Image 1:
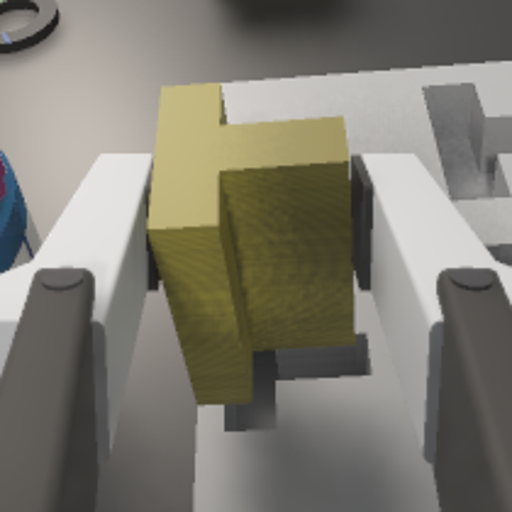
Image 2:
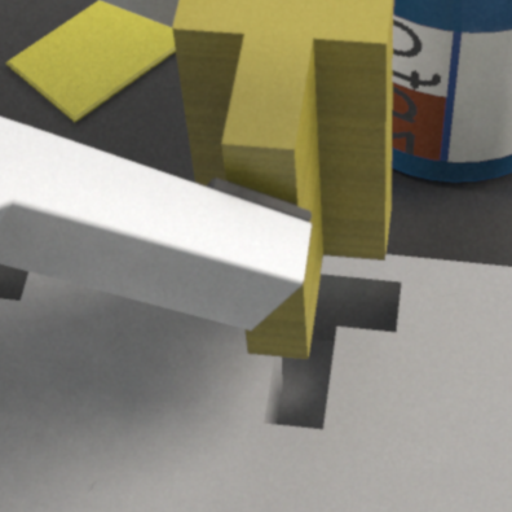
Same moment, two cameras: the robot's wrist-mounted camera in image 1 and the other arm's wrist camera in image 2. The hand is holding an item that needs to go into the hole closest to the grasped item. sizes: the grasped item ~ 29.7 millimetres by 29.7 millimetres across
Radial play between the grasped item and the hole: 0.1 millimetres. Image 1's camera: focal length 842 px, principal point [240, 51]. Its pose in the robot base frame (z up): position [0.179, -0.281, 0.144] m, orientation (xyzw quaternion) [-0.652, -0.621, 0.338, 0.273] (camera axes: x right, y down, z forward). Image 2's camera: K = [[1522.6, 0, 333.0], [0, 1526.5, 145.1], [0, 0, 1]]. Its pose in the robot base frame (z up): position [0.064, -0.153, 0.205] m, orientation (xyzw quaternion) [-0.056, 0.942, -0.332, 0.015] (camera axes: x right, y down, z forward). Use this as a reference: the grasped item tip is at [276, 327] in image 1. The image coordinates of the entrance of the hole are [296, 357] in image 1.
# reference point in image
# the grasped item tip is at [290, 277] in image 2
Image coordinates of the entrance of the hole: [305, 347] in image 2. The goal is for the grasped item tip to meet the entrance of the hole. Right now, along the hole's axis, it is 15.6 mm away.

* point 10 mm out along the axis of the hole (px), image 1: [293, 330]
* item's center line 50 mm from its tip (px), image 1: [250, 151]
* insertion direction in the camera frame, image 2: [-0.01, 0.63, 0.78]
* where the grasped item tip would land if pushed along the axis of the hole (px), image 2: [291, 329]
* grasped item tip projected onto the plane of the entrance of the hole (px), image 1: [281, 370]

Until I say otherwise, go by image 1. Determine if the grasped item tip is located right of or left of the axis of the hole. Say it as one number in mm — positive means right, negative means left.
-3

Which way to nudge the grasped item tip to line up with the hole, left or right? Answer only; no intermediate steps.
right

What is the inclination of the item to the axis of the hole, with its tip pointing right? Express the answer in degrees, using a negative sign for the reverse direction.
0.3

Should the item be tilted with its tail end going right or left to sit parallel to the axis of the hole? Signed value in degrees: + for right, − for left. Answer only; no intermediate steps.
0.3

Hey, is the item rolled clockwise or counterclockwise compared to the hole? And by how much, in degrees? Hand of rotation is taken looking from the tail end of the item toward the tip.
0.0°

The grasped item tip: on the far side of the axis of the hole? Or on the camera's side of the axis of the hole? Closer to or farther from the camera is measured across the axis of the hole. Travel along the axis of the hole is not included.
camera's side

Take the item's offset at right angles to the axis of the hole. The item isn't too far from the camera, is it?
No, it isn't.

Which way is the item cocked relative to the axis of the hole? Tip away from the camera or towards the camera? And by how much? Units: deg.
away, 1.8°

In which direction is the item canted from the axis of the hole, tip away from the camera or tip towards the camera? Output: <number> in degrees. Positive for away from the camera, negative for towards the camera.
1.8

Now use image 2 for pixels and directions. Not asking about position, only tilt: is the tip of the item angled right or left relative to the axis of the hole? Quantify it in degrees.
right, 1.7°

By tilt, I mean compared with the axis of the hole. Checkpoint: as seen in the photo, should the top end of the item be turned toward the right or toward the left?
right

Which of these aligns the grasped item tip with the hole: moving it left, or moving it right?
right
